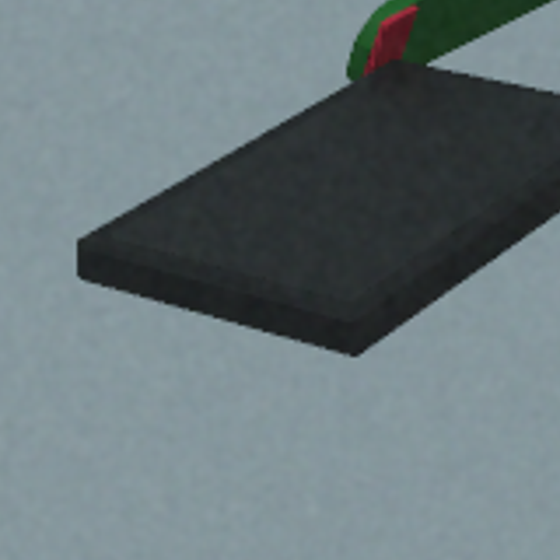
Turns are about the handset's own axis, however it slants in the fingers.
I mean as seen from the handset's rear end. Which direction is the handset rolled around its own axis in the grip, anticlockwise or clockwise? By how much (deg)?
Clockwise, 17°
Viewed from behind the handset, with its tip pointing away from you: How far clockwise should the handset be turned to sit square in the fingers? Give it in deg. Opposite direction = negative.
-17
